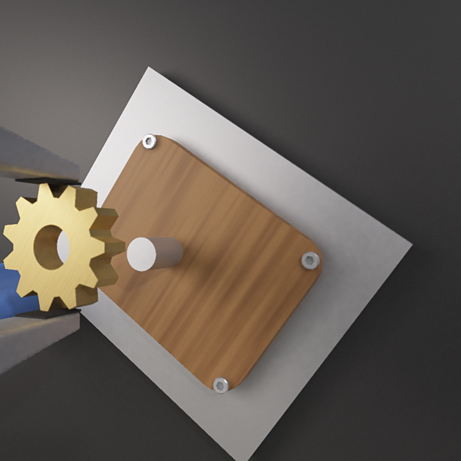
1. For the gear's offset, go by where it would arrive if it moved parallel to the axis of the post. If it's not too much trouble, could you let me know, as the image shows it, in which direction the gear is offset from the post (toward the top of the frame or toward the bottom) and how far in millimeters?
Toward the top of the frame, 3.9 mm

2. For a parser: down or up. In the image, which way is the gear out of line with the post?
up
